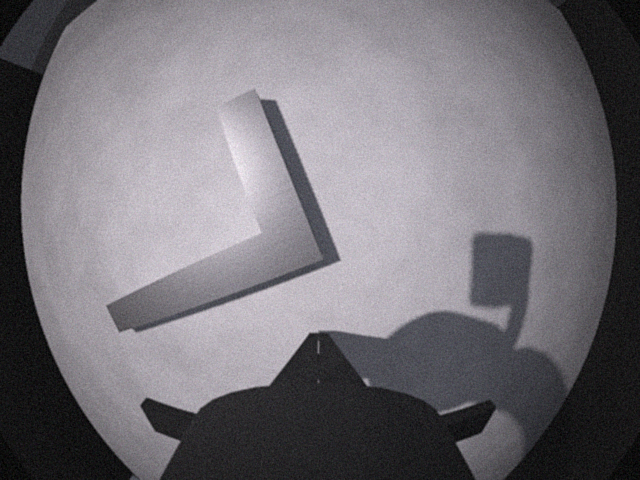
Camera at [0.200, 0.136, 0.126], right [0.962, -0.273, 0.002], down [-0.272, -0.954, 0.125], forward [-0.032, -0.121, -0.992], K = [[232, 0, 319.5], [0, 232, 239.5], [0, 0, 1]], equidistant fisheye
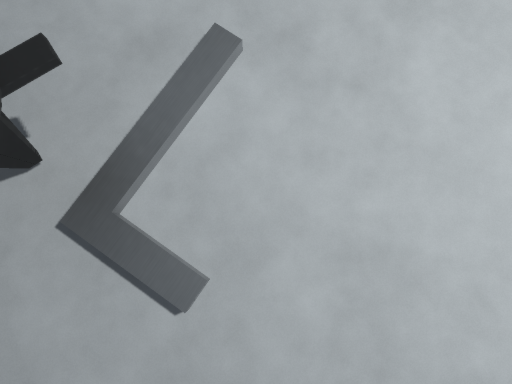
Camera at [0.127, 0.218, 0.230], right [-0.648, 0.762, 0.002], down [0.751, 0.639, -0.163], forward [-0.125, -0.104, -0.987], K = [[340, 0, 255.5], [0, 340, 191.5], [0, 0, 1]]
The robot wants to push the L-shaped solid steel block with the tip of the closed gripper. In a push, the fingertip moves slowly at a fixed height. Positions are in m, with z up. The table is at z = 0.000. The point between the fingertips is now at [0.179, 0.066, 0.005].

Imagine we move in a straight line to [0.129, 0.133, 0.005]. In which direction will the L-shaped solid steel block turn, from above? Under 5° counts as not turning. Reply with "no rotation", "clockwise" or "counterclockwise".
no rotation

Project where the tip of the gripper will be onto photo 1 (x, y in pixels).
[203, 252]

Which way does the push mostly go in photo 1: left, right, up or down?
left
